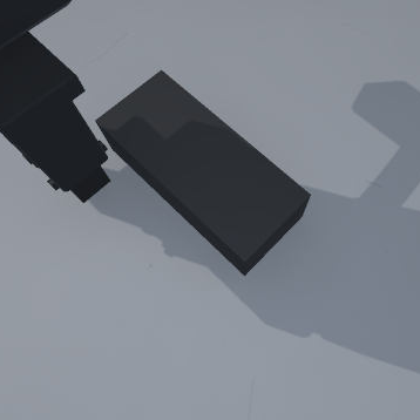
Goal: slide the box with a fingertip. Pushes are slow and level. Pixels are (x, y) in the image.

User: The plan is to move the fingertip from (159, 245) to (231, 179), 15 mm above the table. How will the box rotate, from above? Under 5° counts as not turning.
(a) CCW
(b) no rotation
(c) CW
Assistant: a
